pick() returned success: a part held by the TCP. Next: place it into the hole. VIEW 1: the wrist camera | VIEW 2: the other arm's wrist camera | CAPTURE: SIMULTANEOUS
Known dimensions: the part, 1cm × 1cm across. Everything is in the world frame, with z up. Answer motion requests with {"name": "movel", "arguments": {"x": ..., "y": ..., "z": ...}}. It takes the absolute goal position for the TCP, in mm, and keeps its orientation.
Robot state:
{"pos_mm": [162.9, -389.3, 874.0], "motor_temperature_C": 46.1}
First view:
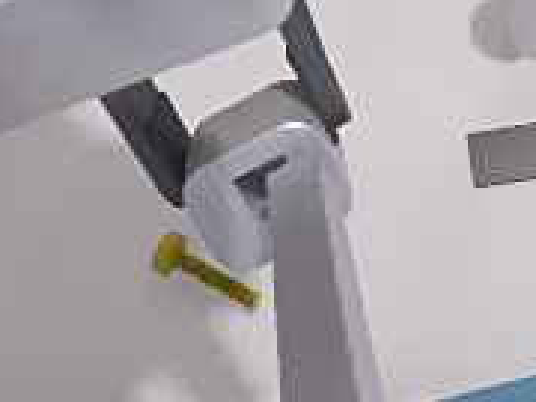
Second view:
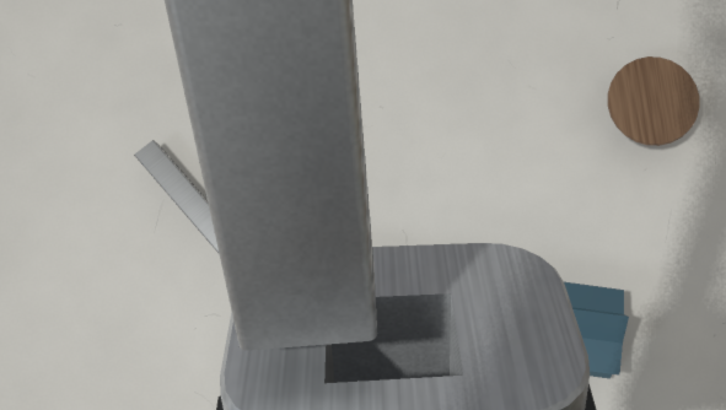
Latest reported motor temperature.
46.1 C
